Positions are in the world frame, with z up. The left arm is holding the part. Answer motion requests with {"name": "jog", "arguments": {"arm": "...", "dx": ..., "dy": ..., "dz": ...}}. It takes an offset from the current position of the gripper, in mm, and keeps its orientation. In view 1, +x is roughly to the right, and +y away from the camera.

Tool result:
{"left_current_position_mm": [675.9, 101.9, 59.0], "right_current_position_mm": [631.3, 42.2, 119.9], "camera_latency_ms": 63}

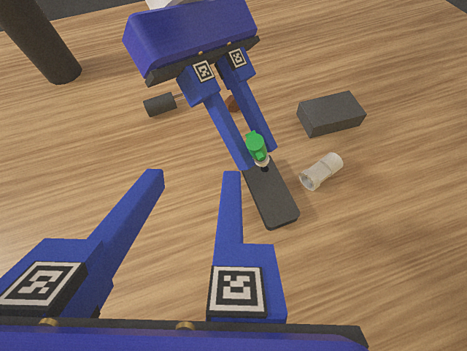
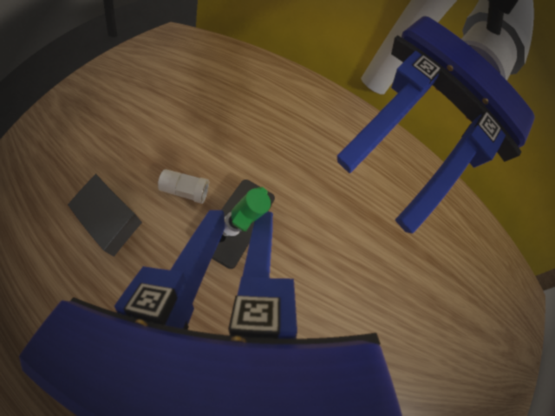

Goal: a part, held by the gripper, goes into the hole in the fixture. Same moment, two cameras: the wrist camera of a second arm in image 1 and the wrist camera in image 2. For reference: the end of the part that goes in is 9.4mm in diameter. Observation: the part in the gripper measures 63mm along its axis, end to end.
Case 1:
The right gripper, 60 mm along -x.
{"name": "jog", "arguments": {"arm": "right", "dx": -60.0, "dy": 0.0, "dz": 0.0}}
